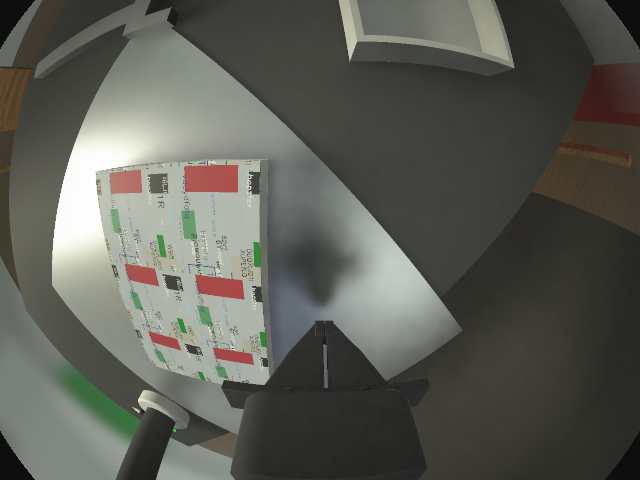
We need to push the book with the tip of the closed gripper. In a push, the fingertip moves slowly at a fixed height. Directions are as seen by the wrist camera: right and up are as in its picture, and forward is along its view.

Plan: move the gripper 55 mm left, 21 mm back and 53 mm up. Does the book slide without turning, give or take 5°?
No.
